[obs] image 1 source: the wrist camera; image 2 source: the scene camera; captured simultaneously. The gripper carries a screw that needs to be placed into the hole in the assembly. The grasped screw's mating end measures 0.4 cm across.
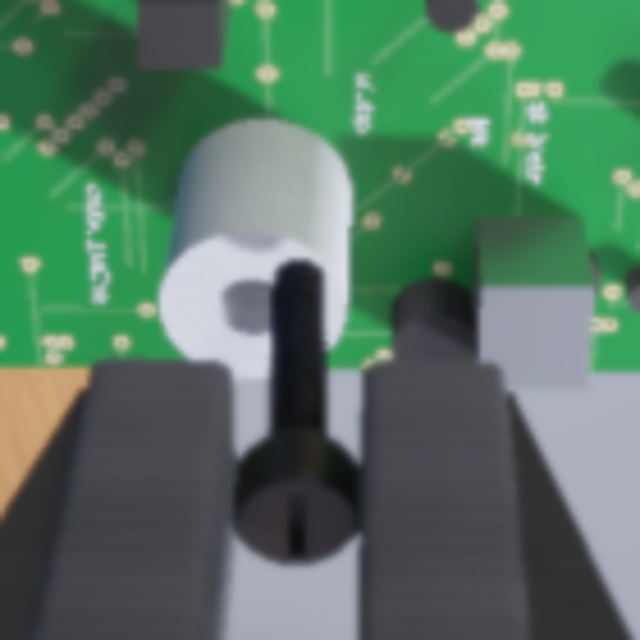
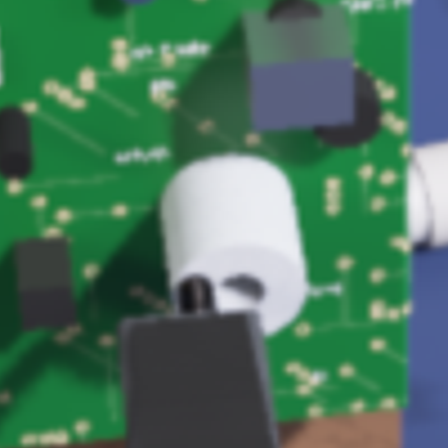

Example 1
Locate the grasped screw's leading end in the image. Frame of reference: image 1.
(299, 278)
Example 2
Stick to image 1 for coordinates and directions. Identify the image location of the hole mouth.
(253, 307)
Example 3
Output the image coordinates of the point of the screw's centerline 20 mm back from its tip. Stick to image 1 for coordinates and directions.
(297, 506)
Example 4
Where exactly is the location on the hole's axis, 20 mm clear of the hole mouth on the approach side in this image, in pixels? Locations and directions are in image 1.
(230, 533)
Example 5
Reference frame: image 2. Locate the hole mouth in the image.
(239, 293)
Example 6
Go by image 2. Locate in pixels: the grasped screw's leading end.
(195, 287)
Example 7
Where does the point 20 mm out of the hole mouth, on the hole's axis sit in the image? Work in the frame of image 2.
(261, 435)
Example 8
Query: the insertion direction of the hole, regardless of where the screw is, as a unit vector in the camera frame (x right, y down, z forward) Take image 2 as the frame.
[-0.18, -0.67, 0.72]
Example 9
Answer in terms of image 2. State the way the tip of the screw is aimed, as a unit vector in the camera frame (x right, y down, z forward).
[-0.17, -0.64, 0.74]
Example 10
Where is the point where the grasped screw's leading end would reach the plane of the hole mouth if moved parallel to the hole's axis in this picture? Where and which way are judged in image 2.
(193, 272)
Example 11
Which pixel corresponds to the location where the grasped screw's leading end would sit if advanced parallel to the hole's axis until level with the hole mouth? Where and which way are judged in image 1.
(300, 257)
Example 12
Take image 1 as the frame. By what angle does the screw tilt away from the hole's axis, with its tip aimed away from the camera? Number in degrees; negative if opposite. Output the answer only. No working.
0
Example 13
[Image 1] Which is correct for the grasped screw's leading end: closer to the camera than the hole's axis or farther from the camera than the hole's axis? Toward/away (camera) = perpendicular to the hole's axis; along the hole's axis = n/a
Closer
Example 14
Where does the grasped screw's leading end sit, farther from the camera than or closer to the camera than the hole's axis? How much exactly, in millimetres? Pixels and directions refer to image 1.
Closer, 4.9 mm
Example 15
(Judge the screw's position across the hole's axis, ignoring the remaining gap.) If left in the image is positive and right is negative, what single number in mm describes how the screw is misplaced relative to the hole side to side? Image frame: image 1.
-3.1 mm
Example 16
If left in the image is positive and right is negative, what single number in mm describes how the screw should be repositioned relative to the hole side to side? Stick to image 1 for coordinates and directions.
+3.1 mm
